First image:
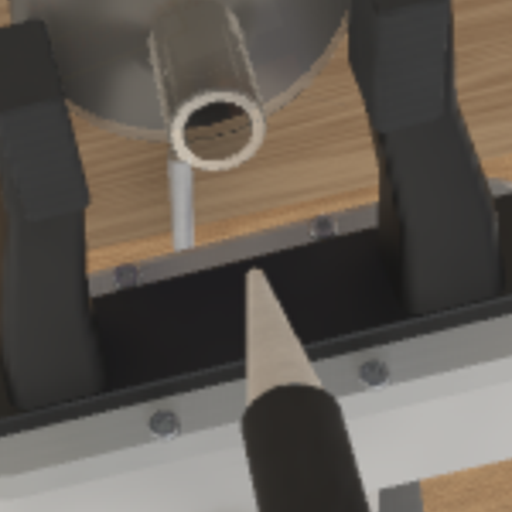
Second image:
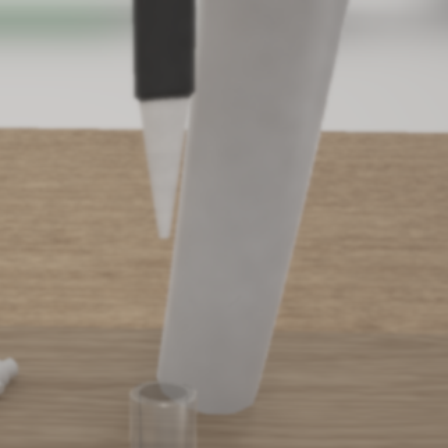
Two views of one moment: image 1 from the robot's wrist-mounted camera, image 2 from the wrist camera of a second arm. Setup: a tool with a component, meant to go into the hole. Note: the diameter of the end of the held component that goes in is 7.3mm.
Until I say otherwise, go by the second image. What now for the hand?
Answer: It's lined up and straight, so guide it straight in.
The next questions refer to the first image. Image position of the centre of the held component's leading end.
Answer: (255, 274)
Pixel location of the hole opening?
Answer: (217, 131)
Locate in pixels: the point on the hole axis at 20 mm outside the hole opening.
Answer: (244, 237)
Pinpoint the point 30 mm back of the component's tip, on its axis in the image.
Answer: (309, 496)
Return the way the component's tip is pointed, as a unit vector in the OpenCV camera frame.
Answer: [0.00, -0.60, 0.80]
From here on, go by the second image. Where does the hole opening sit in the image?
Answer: (162, 391)
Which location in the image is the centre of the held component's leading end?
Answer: (164, 237)
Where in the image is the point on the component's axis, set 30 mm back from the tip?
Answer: (164, 26)
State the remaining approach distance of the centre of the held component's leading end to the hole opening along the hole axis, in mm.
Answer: 26.1 mm
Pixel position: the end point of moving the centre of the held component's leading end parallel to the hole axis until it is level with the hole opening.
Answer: (163, 391)
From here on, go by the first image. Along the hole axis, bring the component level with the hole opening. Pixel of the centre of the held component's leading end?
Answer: (219, 131)
